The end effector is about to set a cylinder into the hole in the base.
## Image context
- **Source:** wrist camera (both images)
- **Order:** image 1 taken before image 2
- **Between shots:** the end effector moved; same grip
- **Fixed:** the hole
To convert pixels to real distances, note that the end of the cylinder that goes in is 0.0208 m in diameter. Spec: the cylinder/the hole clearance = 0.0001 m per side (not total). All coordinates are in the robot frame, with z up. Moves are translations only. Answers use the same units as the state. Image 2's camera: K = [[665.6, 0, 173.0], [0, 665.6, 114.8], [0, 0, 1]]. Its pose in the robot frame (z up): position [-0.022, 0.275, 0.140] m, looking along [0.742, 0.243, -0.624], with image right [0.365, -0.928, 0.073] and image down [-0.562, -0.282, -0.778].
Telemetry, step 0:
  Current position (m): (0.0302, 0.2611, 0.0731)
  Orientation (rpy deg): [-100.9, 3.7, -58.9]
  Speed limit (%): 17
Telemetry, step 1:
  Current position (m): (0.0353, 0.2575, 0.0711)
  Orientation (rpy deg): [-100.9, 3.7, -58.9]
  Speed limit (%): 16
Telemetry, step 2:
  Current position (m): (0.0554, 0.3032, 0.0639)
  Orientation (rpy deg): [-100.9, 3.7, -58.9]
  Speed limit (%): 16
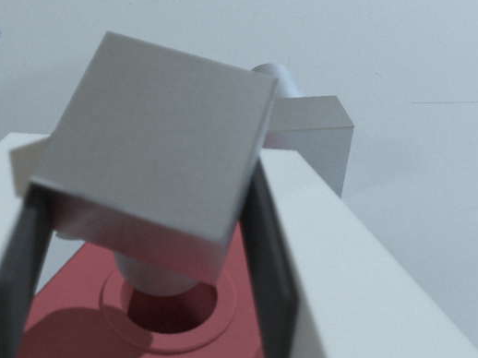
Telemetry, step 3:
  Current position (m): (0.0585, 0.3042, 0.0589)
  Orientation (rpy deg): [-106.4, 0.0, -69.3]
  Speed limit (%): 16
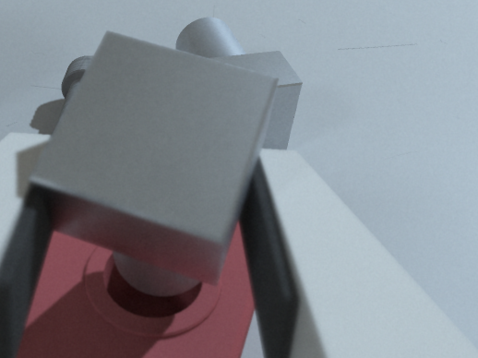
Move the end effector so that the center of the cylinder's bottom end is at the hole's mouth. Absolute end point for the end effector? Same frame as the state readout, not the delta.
(0.0579, 0.3057, 0.0493)

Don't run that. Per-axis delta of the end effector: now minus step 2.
(0.0031, 0.0010, -0.0050)
